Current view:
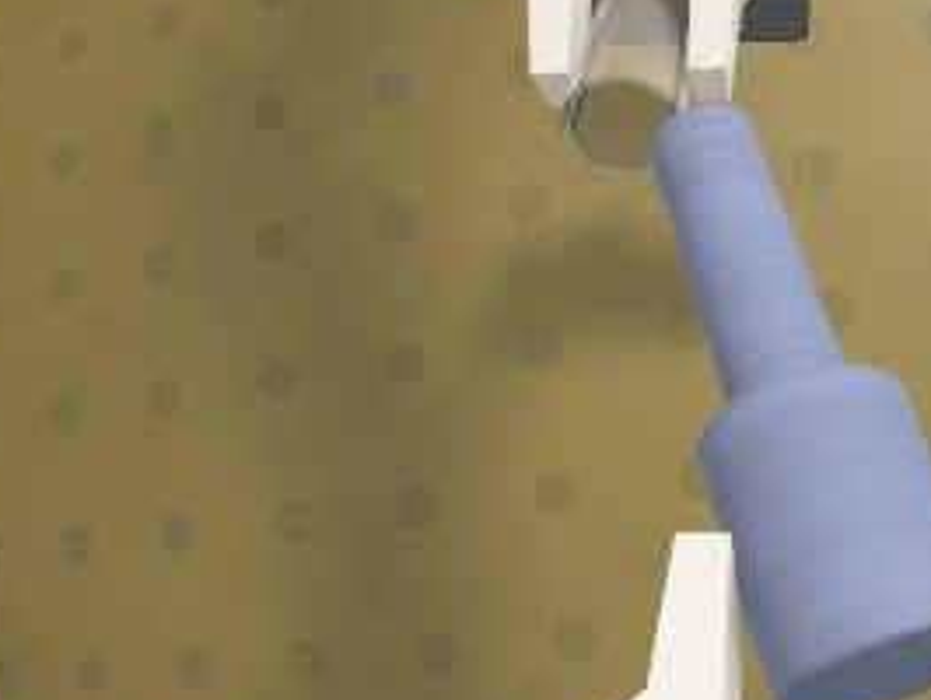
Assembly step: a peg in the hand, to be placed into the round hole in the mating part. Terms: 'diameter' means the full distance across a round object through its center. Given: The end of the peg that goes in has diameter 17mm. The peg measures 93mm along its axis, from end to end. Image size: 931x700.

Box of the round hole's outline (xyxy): [570, 84, 672, 172]
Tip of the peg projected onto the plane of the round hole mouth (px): (700, 122)
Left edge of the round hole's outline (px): (570, 121)
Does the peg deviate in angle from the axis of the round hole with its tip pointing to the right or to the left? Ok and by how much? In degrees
Left, 19°
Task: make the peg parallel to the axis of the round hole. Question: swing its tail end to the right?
No
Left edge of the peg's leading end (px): (660, 136)
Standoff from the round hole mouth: 3.9 mm
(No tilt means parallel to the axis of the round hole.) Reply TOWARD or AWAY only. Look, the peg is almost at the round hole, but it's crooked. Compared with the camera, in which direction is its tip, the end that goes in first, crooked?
TOWARD
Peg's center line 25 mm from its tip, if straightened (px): (688, 225)
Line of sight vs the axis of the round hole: 32°
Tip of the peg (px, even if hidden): (699, 134)
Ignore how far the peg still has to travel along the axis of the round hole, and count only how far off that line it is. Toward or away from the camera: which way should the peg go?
Away from the camera
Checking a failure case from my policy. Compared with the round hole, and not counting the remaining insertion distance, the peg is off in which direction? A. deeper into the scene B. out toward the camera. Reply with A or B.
B
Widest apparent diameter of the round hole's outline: 102 px
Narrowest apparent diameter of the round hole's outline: 87 px
